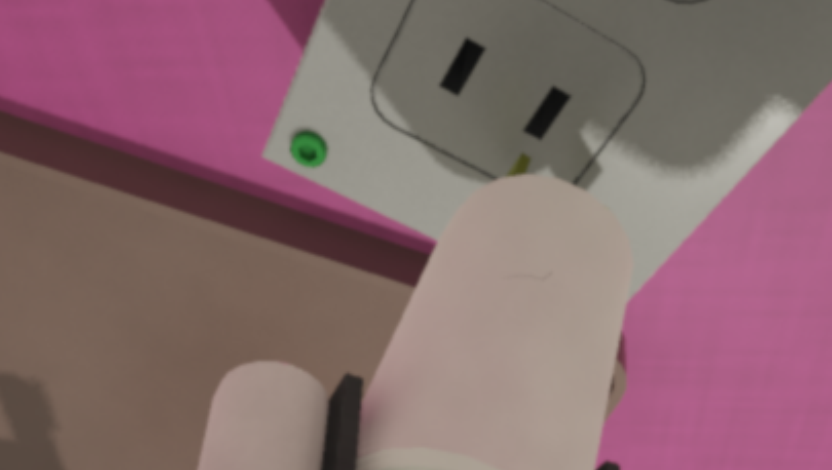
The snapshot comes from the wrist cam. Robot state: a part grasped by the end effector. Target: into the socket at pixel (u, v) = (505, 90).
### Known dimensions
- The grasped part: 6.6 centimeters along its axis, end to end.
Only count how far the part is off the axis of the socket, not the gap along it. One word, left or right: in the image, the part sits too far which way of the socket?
right
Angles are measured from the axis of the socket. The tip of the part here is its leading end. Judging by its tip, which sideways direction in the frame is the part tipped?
Right
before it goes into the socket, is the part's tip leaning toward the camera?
no
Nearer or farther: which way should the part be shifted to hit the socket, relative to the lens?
Nearer
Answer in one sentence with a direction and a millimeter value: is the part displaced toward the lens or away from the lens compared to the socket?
It is displaced 12.9 mm away from the lens.
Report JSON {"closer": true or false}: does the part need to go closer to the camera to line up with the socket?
{"closer": true}
